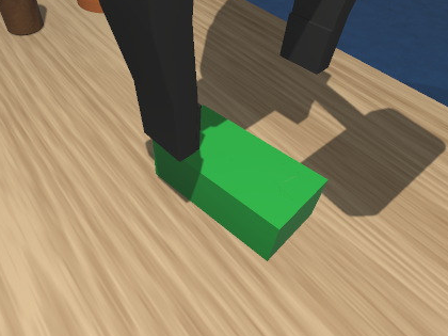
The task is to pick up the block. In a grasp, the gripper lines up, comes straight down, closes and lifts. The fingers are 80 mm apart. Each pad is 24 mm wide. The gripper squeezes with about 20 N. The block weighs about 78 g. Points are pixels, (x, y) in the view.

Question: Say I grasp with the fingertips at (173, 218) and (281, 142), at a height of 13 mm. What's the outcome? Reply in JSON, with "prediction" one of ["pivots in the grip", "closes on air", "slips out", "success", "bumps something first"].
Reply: {"prediction": "success"}
